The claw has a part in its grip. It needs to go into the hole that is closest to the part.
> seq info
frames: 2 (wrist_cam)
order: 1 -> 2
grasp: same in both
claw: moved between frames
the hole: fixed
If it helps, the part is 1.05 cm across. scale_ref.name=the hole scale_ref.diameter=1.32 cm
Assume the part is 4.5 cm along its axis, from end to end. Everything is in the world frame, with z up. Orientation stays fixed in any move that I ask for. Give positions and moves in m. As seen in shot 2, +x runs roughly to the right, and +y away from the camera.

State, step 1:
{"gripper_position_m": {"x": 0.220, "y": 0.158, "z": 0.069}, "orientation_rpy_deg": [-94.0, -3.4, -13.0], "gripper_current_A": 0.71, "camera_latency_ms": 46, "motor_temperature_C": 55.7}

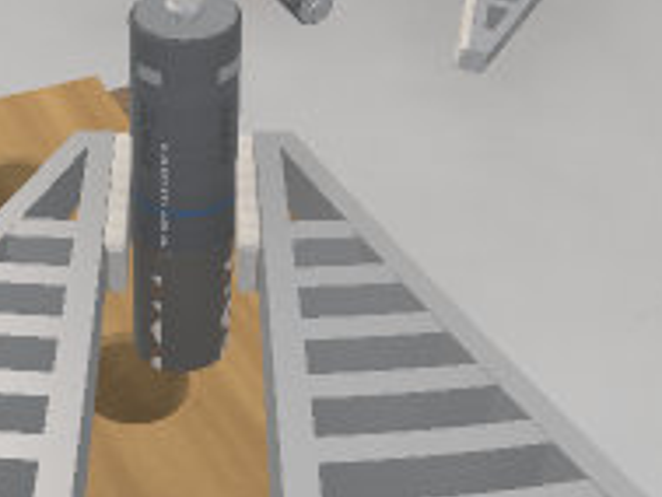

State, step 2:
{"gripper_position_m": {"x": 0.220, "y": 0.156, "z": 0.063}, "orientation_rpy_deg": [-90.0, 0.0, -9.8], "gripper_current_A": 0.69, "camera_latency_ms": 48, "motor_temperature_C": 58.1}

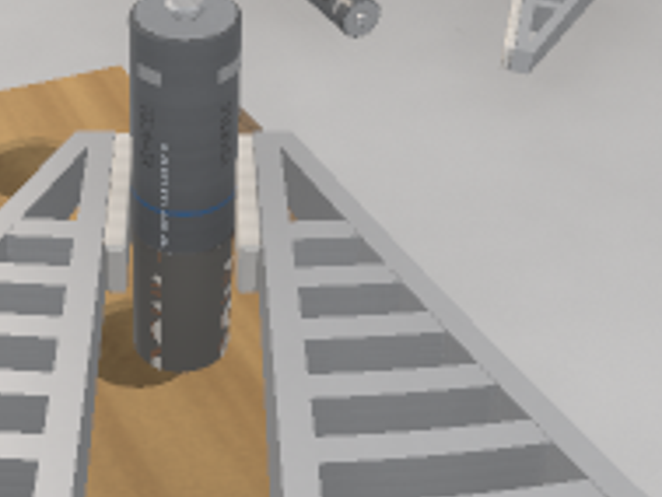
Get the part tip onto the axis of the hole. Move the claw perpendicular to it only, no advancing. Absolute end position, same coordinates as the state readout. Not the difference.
{"x": 0.216, "y": 0.158, "z": 0.063}
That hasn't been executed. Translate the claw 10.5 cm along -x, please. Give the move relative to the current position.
{"x": -0.105, "y": 0.000, "z": 0.000}
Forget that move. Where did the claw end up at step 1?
{"x": 0.220, "y": 0.158, "z": 0.069}
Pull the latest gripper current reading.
0.69 A
